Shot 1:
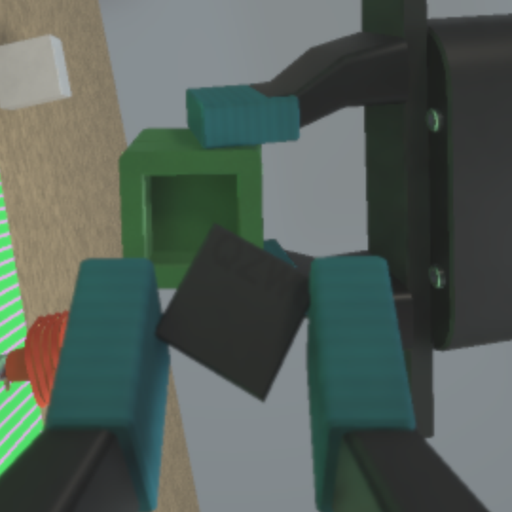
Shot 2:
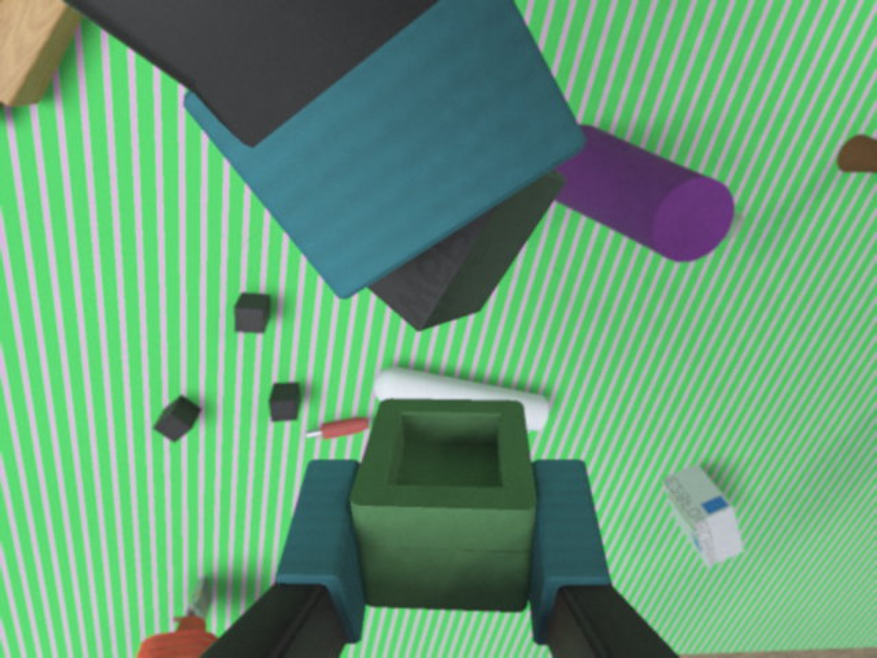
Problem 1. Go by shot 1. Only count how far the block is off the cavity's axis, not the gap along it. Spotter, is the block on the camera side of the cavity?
No

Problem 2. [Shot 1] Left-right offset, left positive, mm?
-11.7 mm

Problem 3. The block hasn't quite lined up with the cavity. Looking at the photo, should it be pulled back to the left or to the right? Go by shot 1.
It should be pulled back to the left.

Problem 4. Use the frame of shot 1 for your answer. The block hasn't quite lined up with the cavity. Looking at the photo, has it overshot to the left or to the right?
It has overshot to the right.

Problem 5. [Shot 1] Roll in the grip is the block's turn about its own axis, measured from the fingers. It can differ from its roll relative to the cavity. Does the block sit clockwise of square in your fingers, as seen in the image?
Yes

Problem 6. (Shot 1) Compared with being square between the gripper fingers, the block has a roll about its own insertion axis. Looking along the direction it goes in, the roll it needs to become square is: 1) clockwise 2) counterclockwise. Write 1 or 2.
2

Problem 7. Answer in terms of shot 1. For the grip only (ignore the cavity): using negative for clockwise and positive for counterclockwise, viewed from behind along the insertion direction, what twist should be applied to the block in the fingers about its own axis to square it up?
29°

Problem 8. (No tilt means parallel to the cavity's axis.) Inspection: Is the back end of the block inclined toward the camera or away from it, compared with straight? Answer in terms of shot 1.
The back end is inclined 30° toward the camera.

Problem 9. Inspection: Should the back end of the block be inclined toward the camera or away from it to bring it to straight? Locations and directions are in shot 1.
The back end should be inclined 30° away from the camera.

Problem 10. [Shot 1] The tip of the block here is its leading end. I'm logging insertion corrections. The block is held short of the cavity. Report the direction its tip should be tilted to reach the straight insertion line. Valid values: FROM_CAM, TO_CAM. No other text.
TO_CAM

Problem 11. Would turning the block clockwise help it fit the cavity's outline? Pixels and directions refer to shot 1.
No.

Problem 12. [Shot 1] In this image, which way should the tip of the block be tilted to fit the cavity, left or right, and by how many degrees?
Left, 6 degrees

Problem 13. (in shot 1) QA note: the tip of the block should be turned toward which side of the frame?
Left
